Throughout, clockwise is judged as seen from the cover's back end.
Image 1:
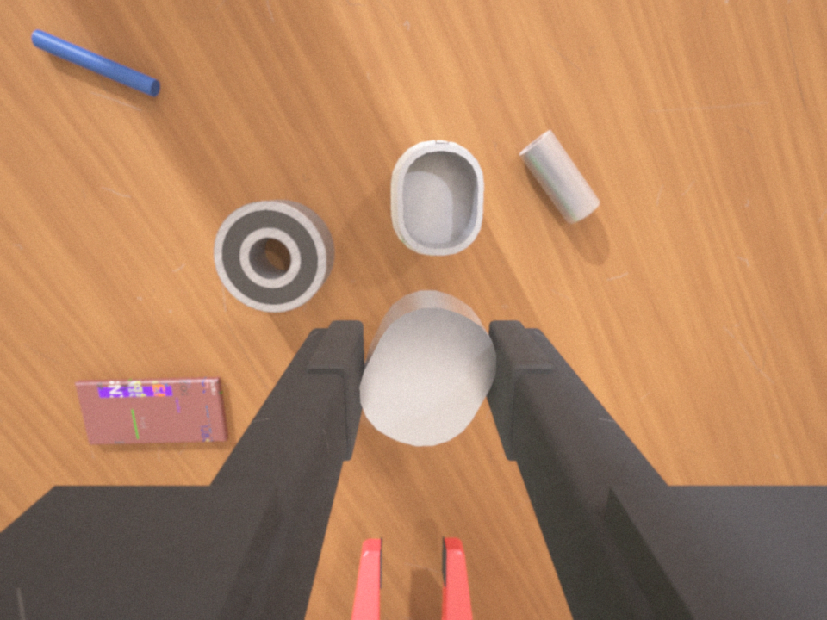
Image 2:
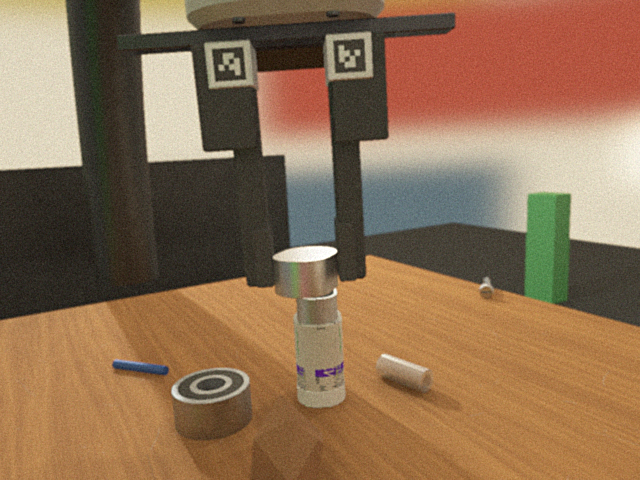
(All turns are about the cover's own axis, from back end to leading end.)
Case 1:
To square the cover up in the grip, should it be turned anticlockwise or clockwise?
anticlockwise
